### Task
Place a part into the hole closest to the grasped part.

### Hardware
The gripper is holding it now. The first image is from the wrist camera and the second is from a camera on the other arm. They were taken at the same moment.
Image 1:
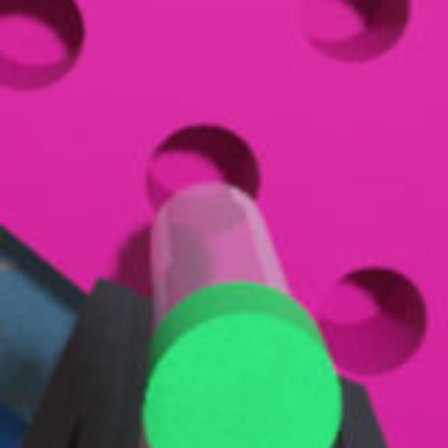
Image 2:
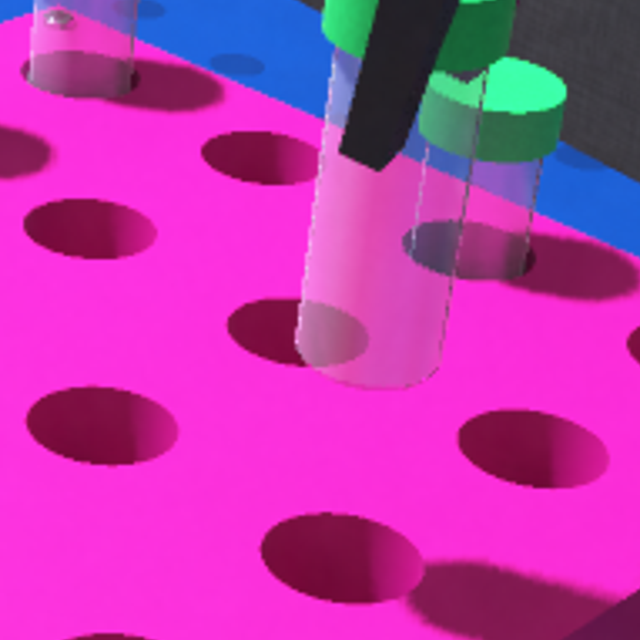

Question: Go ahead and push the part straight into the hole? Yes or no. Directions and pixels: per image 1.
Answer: Yes. It's lined up and straight, so slide it straight in.
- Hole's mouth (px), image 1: (203, 180)
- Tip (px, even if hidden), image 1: (208, 236)
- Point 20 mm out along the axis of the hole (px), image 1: (212, 226)
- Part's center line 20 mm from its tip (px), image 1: (221, 301)
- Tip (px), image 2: (367, 358)
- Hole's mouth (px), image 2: (342, 557)
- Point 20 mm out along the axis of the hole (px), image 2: (365, 398)
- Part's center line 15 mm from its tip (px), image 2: (386, 228)
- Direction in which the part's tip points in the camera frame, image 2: [-0.07, 0.87, 0.48]
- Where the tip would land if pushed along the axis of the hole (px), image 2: (337, 562)
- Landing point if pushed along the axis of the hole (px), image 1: (196, 177)
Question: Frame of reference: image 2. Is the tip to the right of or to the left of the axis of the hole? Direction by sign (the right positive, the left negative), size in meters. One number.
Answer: -0.0004
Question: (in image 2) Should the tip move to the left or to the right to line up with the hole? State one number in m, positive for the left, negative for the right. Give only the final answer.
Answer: -0.0004
